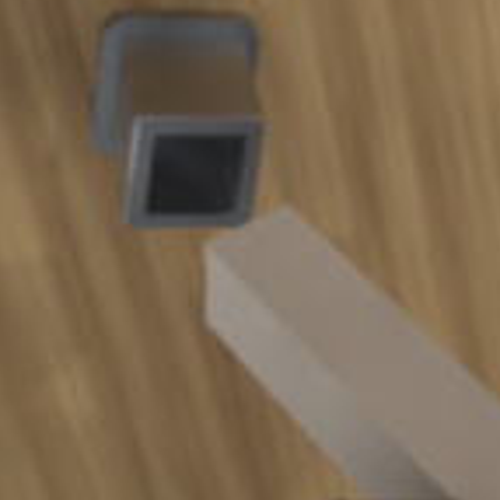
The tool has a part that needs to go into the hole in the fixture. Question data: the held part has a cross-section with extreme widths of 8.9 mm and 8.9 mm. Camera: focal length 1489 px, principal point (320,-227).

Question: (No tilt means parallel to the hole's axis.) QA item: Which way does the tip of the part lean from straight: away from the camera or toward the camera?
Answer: The tip leans 8° toward the camera.

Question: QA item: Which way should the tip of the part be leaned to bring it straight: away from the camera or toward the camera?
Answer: The tip should be leaned 8° away from the camera.

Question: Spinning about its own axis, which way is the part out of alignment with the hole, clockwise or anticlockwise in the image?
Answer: It's out anticlockwise.

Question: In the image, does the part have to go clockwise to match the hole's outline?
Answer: Yes.

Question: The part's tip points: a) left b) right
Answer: a

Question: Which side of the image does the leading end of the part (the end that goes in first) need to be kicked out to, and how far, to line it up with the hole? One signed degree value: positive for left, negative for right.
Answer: -24°

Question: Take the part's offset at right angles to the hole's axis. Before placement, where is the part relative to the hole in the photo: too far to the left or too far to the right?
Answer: It's too far to the right.

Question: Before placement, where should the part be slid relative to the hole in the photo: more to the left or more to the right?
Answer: It should be slid more to the left.

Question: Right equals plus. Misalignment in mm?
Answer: 3 mm
